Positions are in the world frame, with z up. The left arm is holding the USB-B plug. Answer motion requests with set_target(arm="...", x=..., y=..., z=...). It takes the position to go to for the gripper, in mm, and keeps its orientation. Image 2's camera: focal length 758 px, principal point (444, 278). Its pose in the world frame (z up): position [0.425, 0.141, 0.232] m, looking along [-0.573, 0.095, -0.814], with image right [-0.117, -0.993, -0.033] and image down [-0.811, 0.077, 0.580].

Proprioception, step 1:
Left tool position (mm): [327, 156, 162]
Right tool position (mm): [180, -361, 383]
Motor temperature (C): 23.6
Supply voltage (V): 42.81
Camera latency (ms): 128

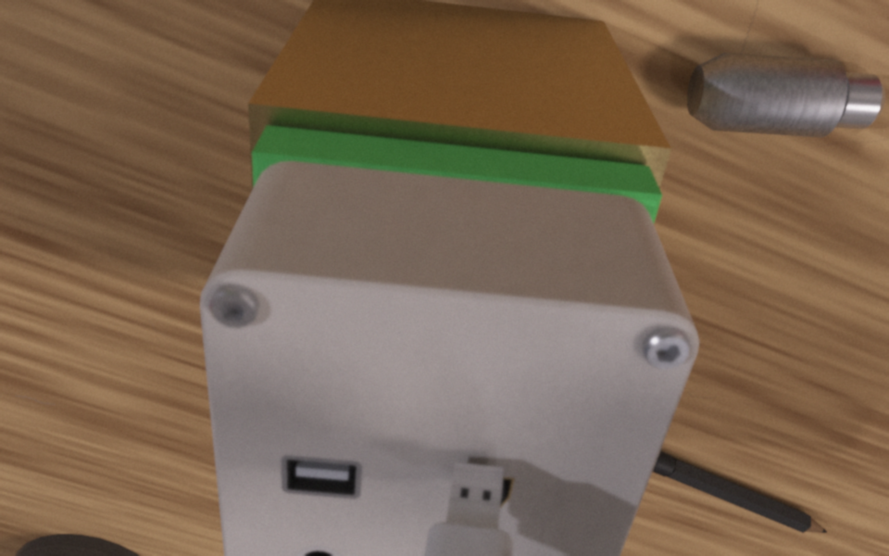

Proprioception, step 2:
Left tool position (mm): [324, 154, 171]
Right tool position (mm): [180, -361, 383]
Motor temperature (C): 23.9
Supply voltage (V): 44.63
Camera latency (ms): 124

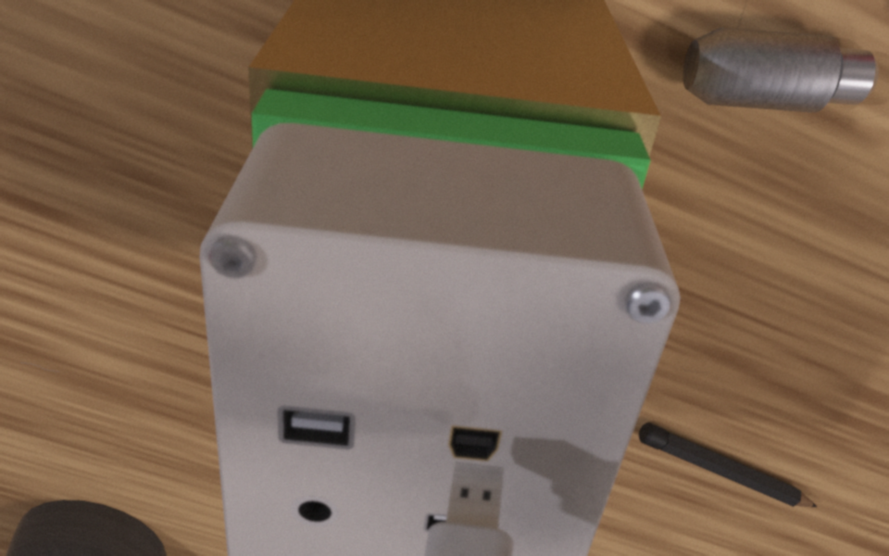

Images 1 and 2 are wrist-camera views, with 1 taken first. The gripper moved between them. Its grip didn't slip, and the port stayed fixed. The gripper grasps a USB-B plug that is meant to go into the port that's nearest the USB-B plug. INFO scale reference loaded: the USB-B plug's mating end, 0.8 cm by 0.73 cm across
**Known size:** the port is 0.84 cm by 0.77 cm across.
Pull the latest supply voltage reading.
44.63 V

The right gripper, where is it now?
[180, -361, 383]

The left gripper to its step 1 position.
set_target(arm="left", x=327, y=156, z=162)
